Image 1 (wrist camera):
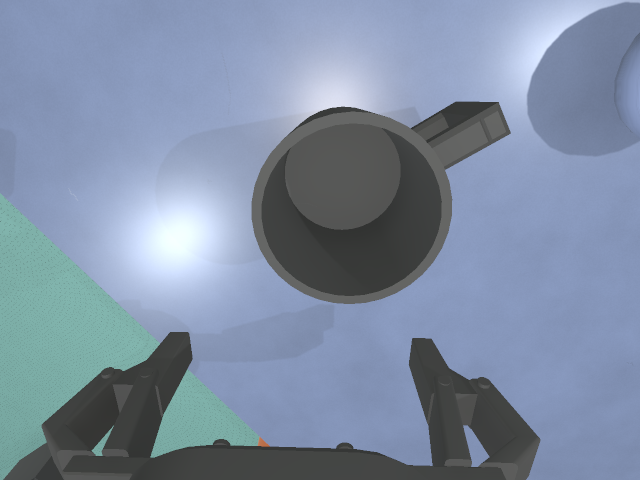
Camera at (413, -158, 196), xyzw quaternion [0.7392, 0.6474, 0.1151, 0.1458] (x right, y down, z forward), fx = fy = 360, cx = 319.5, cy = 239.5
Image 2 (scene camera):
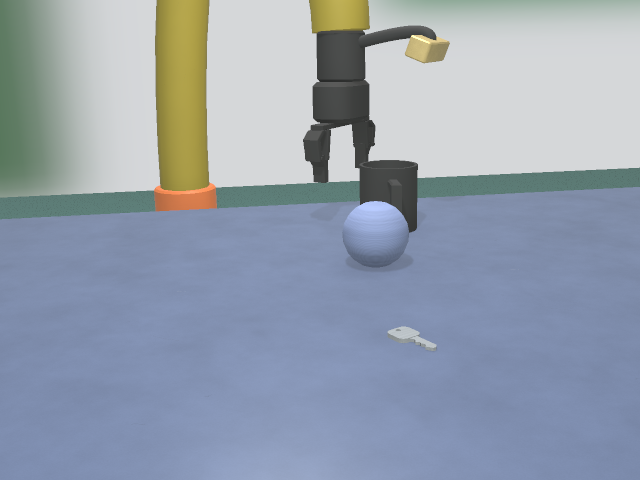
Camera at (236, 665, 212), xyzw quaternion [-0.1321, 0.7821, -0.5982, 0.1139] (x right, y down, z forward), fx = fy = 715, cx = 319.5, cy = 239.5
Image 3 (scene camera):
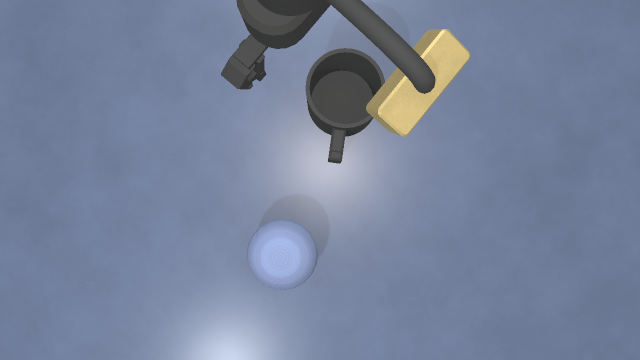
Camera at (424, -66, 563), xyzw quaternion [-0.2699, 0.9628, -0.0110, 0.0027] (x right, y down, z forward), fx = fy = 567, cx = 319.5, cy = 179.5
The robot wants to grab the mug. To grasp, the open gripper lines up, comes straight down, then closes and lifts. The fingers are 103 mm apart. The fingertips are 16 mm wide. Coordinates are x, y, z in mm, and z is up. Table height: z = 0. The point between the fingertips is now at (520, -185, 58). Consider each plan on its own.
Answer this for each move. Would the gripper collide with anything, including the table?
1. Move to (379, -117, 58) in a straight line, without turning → No.
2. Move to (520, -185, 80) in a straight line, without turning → No.
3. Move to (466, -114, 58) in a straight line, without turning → Yes.
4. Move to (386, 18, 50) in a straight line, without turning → Yes.
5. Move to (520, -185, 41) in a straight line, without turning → No.
